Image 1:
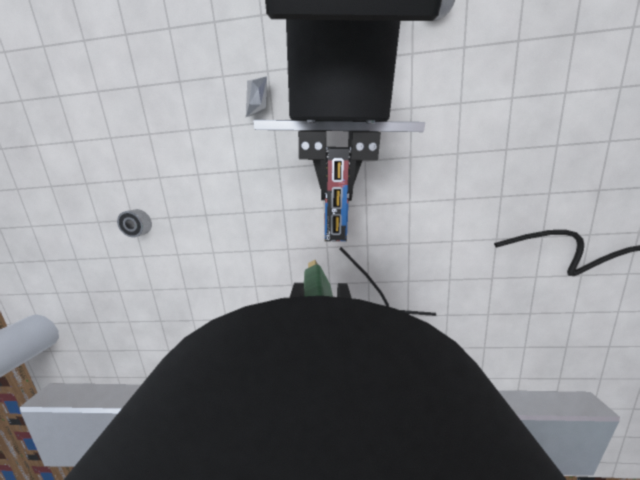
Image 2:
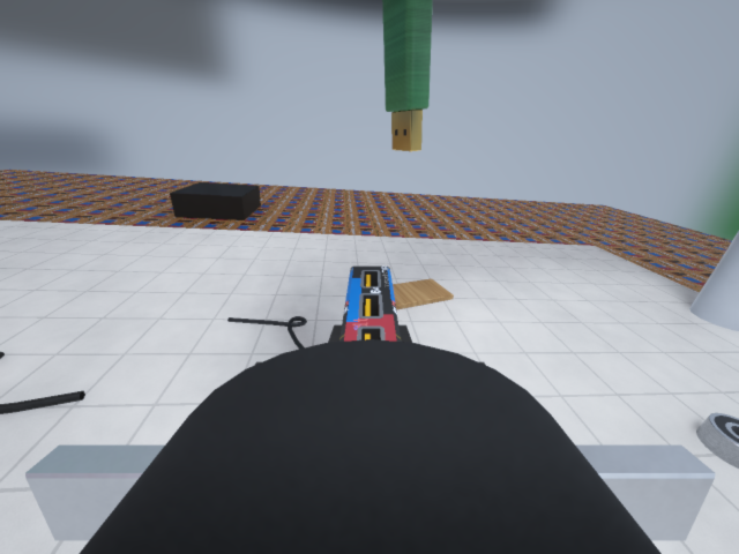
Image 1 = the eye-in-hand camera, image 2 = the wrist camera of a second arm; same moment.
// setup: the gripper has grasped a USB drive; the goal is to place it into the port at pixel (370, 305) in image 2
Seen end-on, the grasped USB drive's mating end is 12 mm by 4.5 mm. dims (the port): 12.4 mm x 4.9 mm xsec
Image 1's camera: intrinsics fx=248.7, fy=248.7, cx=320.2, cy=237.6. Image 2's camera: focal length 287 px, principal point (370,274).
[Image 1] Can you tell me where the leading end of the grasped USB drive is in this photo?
(316,270)
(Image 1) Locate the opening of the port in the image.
(336,198)
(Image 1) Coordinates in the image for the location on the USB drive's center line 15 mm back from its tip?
(317,281)
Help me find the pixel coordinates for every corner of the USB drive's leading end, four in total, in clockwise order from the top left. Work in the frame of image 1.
(307,262), (315,259), (325,277), (318,281)
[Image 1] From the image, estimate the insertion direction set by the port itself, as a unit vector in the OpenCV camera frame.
[0.01, -0.27, 0.96]
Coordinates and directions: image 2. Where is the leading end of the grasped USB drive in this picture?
(406,150)
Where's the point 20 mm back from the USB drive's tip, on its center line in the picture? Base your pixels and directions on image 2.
(406,81)
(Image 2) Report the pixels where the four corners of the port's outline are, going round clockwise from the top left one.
(363,294), (378,294), (379,316), (362,316)
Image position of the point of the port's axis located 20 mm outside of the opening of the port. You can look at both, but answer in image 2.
(370,241)
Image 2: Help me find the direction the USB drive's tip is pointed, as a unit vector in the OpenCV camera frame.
[0.06, 0.88, 0.46]
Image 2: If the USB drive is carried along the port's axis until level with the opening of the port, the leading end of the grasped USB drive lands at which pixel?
(400,260)
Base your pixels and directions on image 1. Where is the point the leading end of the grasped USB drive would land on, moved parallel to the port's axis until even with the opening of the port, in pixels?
(318,247)
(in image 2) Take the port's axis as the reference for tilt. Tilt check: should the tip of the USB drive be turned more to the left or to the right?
left
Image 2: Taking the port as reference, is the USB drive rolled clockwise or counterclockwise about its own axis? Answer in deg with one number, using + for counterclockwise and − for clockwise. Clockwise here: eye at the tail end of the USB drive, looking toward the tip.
27
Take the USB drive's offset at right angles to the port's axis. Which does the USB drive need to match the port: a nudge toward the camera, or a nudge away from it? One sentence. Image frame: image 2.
It needs a nudge toward the camera.
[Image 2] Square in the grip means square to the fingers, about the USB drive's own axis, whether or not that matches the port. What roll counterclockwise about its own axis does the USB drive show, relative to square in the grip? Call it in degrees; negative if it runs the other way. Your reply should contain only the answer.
28
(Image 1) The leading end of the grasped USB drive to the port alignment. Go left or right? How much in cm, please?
Right, 1.27 cm
